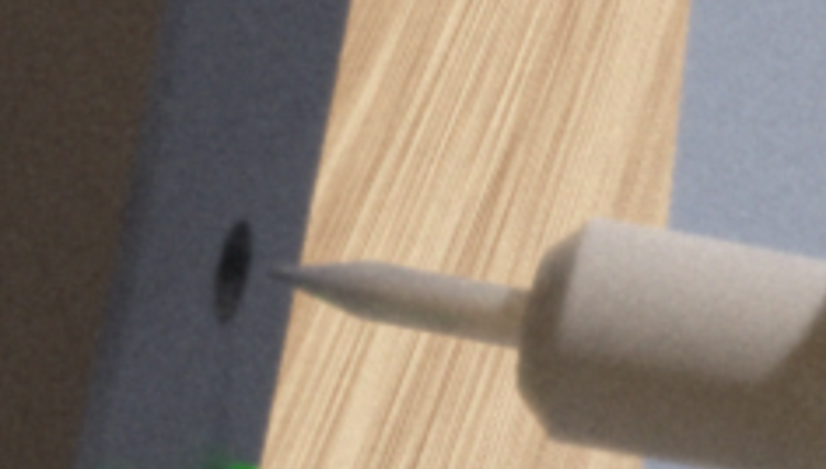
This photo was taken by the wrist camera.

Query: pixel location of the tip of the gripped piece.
(272, 272)
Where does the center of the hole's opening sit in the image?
(233, 273)
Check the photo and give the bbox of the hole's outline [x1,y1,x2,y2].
[213, 220, 251, 326]
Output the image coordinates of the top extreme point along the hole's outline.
(243, 220)
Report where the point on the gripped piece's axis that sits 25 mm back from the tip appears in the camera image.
(776, 367)
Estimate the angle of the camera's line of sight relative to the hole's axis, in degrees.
73.6°
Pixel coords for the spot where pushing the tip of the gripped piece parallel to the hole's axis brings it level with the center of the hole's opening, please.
(239, 265)
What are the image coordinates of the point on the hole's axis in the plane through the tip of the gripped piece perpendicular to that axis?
(266, 279)
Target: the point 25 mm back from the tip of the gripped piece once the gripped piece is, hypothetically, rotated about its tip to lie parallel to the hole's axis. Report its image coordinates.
(777, 366)
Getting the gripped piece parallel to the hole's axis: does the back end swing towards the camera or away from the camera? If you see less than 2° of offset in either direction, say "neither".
neither
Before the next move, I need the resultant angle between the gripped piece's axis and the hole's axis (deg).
0.2°
